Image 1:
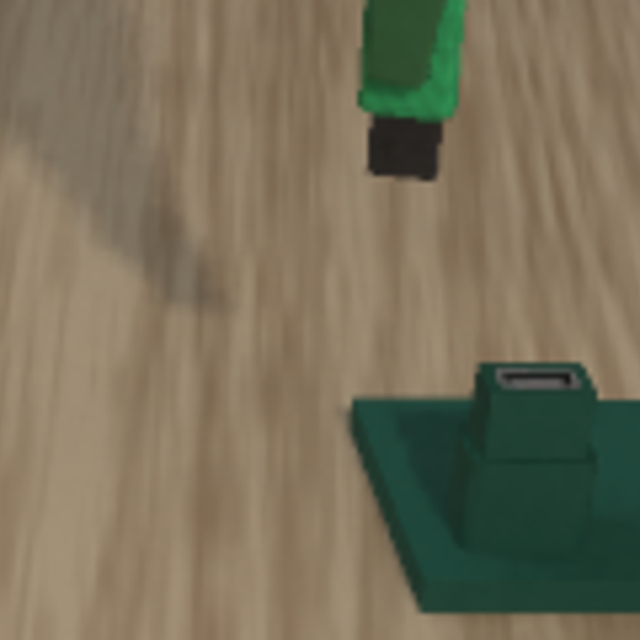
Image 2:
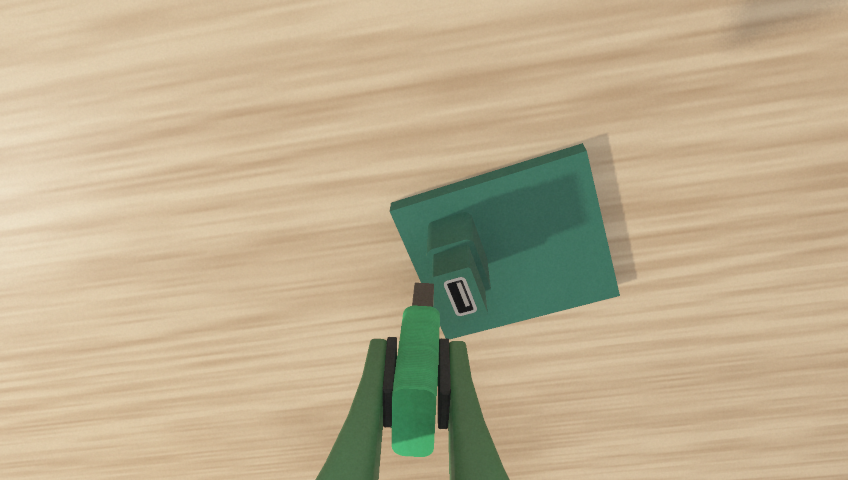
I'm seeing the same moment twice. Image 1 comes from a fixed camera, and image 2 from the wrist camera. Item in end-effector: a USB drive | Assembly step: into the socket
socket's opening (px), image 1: [537, 378]
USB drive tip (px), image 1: [402, 173]
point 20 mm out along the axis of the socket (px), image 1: [553, 278]
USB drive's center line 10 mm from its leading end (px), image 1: [406, 119]
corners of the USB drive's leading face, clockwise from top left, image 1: [370, 163], [439, 171], [435, 182], [365, 174]
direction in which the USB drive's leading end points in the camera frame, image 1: [-0.02, 0.83, 0.56]
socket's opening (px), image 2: [460, 296]
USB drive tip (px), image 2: [423, 304]
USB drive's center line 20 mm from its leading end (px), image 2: [418, 361]
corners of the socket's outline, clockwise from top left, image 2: [446, 283], [462, 279], [474, 309], [459, 313]
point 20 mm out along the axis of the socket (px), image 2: [462, 339]
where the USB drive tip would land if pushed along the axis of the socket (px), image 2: [426, 219]
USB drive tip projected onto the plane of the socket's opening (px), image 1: [375, 379]

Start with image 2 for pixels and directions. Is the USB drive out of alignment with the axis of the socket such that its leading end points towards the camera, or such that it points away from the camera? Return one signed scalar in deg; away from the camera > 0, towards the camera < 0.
+3

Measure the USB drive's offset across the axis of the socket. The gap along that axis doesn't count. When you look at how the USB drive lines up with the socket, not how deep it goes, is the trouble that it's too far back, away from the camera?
No

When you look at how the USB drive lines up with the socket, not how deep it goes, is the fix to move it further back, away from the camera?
Yes

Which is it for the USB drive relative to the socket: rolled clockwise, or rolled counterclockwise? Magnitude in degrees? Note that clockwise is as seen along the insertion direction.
21° clockwise

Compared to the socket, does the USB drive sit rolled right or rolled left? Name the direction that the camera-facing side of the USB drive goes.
right
